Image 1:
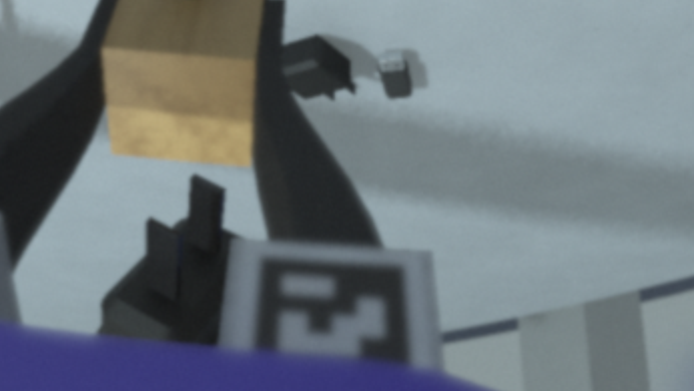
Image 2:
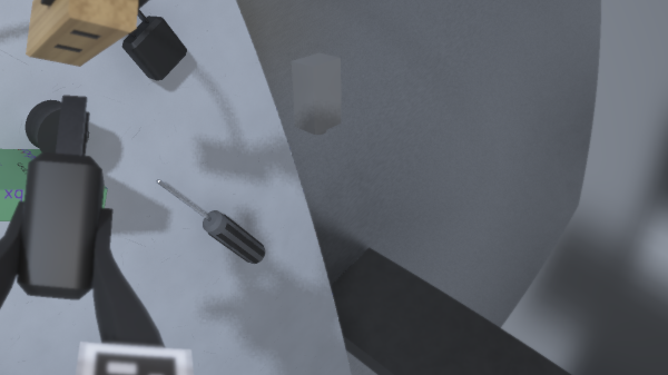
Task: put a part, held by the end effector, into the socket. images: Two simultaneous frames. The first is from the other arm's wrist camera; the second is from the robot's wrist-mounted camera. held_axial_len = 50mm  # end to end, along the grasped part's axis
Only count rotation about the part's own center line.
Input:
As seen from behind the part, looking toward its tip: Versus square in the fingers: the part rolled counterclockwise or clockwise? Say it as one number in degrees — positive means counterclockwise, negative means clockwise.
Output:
0
